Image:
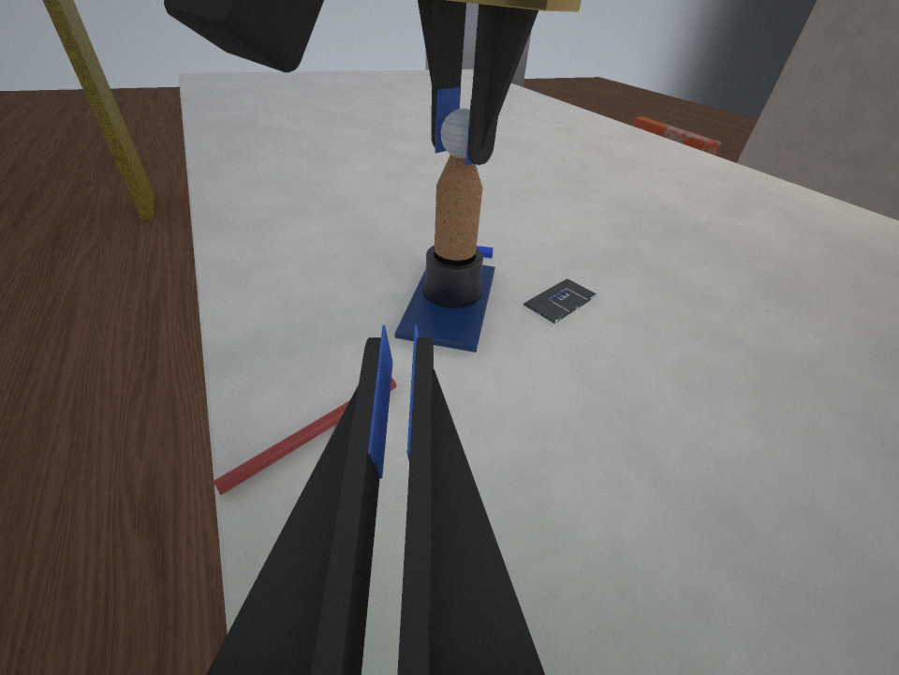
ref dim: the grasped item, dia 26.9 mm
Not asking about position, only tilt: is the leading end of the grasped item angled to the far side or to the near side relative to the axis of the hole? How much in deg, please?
0 deg

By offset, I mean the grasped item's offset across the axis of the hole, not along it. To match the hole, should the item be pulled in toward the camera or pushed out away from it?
Pulled in

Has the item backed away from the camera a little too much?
Yes
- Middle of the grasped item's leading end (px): [455, 250]
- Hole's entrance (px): [454, 255]
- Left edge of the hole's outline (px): [433, 253]
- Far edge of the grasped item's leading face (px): [455, 240]
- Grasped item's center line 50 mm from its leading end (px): [460, 171]
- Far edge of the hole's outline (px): [455, 244]
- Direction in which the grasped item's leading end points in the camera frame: [-0.05, 0.76, 0.65]
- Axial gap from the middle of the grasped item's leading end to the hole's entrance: 2.2 mm
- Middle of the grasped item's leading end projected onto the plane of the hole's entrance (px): [454, 253]
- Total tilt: 0 deg
